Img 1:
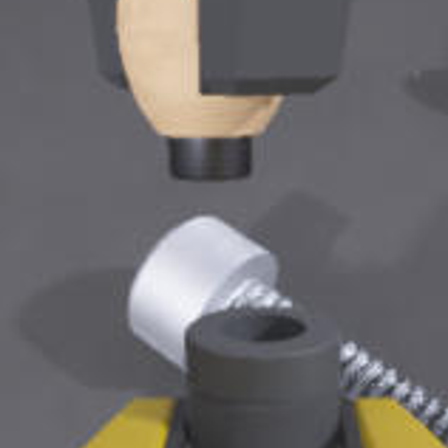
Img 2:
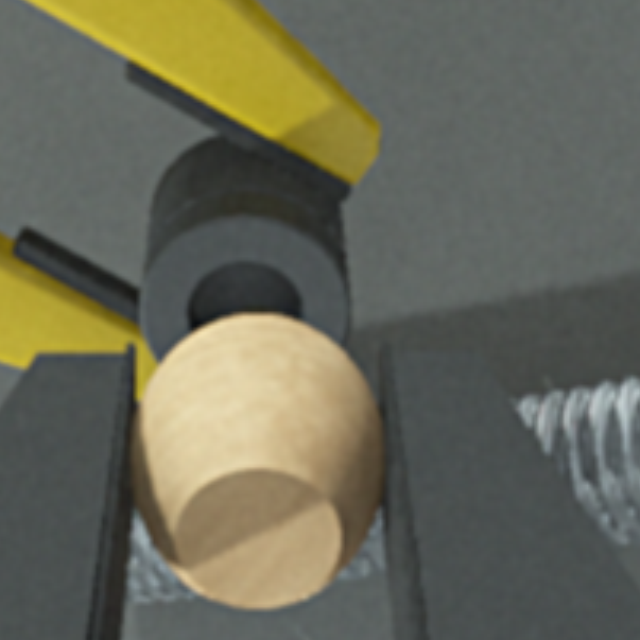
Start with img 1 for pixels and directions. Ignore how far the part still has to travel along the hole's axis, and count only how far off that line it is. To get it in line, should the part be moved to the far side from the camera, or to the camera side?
To the far side from the camera, 2.4 mm.
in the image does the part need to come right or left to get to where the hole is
right
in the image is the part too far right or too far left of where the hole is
too far left
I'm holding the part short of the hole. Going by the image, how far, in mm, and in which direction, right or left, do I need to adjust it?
6.4 mm, right
